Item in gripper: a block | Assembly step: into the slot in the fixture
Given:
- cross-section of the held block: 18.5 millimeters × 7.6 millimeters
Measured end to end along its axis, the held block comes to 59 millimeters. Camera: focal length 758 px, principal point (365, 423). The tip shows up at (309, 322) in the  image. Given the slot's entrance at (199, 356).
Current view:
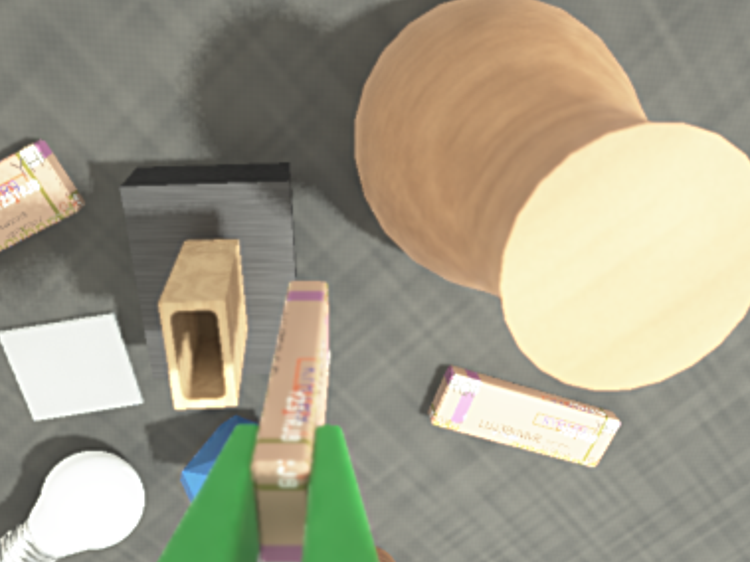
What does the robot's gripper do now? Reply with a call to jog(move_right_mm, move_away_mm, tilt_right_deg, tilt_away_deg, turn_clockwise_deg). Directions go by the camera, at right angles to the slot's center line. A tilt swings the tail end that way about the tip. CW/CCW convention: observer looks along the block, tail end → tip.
jog(-21.5, 11.6, 4, -5, -1)
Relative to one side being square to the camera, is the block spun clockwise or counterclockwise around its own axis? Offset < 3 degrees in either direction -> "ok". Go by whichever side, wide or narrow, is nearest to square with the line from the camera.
counterclockwise
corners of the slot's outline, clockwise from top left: (168, 311), (217, 309), (227, 398), (182, 401)
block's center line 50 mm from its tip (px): (288, 475)
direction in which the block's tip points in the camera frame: [0.00, -0.57, 0.82]
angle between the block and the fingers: 0 degrees
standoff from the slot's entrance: 0.0019 m
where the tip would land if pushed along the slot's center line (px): (309, 318)
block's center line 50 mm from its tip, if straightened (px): (315, 453)
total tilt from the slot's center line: 6 degrees
